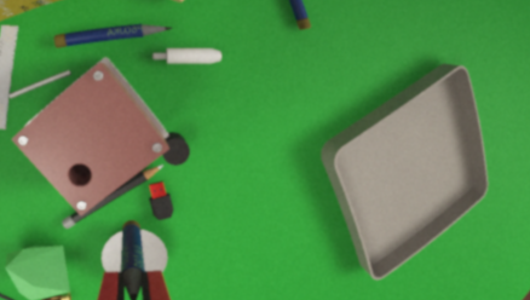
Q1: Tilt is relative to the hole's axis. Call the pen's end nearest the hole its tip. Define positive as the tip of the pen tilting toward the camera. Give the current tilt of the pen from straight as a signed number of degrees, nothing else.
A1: -6.9

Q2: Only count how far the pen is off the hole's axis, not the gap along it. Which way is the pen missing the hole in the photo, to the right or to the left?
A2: It's missing it to the right.

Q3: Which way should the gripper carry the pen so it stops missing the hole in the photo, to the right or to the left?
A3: It should carry it to the left.

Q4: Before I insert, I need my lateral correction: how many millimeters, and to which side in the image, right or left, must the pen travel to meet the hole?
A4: 35.7 mm, left

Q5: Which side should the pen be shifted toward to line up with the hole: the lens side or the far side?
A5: the lens side

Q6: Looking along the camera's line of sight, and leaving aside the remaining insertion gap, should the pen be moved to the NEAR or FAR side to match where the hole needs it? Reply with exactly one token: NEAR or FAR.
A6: NEAR

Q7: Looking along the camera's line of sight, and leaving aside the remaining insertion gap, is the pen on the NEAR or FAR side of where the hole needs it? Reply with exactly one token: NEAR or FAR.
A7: FAR
